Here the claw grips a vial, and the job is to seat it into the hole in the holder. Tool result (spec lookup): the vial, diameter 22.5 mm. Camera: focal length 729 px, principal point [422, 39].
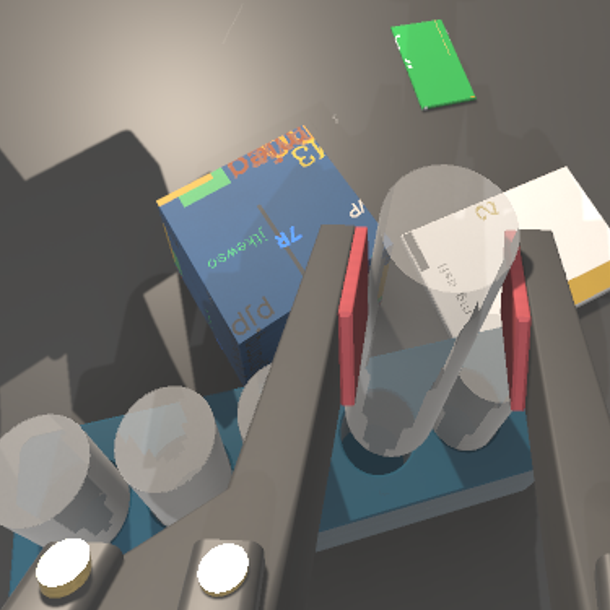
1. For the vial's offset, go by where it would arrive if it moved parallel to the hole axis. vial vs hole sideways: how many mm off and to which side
1.0 mm, left
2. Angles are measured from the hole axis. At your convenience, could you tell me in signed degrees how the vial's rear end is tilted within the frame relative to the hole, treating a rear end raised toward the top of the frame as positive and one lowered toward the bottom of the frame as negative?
+2°
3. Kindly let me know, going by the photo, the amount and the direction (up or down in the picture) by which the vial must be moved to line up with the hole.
Up, 6.3 mm
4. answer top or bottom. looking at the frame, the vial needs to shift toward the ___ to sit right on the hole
top
